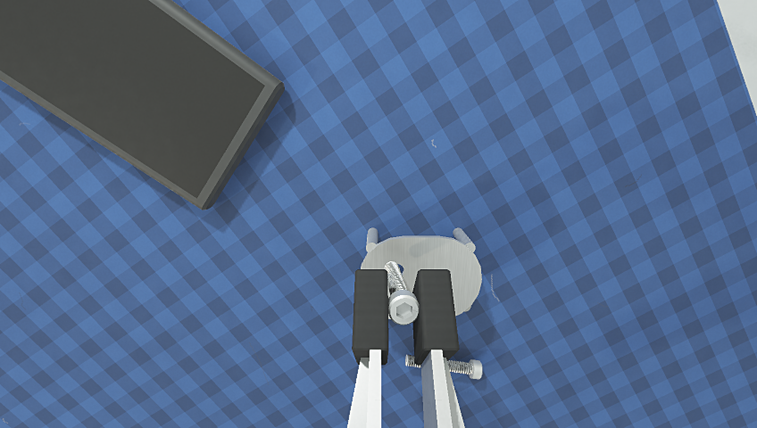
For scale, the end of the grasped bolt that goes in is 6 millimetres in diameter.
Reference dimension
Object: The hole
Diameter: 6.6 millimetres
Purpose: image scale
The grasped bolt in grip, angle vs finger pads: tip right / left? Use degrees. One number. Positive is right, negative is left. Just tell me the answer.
-3

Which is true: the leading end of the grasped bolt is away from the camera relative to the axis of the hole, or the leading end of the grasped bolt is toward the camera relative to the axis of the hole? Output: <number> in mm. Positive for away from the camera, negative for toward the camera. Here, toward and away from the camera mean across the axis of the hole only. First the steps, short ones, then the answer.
Tip at (391, 268), hole at (396, 271)
Gap along the axis ≈ 5.9 mm
Pushed straight in, it lands at (391, 262)
Its miss has a component of 9.1 px toward the camera
Scale that way ≈ 2.19 px/mm
Offset = 9.1 / 2.19 = 4.2 mm
Final answer: -4.2

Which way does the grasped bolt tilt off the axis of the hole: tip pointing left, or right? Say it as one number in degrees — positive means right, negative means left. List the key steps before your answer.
Tip at (391, 268)
30 mm back along its center line: (400, 297)
If it were straight, that would be at (394, 305)
The difference has a component of 6.4 px right
At about 3.16 px/mm, that's 6.4 / 3.16 = 2.0 mm
Its tail end leans asin(2.0 / 30) = 4° that way, so its tip points left
Final answer: -4

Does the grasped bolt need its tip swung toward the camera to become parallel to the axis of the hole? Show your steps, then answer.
If it were straight, the grasped bolt would be seen about 23° from end-on
It's seen about 19° from end-on
Its tail end leans 23 - 19 = 4° toward the camera, so its tip points away from the camera
Final answer: yes

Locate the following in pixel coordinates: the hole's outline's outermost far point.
(397, 278)

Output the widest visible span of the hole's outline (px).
15 px

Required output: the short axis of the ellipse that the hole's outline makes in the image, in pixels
14 px

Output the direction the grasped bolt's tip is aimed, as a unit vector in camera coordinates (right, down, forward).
[-0.06, -0.16, 0.98]

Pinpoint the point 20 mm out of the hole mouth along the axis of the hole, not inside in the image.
(399, 293)

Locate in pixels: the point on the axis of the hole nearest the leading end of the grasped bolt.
(397, 277)
